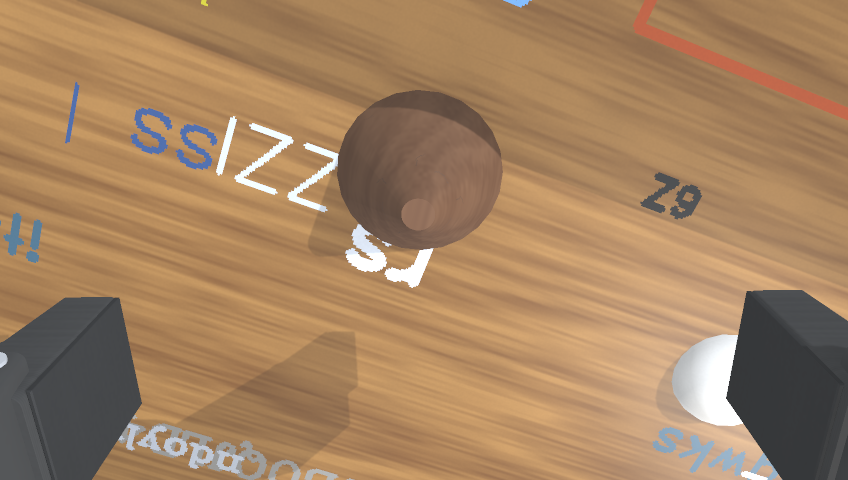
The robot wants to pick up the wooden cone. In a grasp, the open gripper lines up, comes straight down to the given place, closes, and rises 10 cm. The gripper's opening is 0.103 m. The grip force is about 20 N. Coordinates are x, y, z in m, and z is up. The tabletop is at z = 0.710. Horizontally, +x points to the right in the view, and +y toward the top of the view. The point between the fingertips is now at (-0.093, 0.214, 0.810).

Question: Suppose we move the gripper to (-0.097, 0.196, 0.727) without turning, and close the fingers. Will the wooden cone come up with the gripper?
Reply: No
